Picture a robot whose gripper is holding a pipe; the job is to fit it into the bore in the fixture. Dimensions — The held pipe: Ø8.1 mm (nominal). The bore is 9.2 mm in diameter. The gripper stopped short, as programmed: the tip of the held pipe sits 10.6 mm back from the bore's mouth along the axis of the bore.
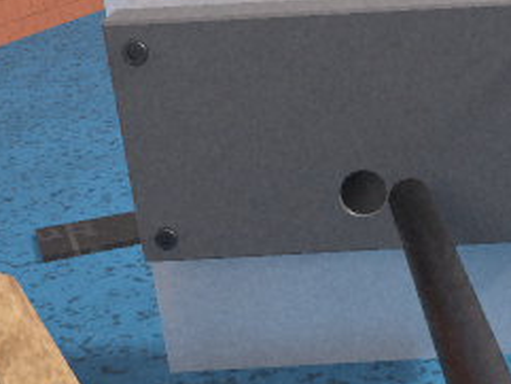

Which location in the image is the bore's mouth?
(363, 193)

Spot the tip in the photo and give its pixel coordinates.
(409, 199)

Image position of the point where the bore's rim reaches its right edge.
(386, 191)

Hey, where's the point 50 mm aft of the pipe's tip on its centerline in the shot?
(458, 325)

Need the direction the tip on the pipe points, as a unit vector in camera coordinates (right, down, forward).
[-0.11, -0.46, 0.88]

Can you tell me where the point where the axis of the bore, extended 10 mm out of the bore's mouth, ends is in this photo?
(364, 212)

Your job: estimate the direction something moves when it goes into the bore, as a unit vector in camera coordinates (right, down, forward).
[-0.03, -0.47, 0.88]

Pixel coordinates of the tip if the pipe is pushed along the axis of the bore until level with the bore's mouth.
(406, 179)

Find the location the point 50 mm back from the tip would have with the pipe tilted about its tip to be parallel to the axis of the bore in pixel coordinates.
(430, 327)

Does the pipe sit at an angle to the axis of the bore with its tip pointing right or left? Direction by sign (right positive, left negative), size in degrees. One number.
-4

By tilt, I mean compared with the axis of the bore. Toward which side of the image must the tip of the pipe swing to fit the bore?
Right

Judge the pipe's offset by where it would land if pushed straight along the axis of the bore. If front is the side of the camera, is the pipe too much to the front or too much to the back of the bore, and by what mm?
Too much to the front, 2.0 mm.

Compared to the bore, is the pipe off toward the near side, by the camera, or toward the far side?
Toward the near side, 2.0 mm.
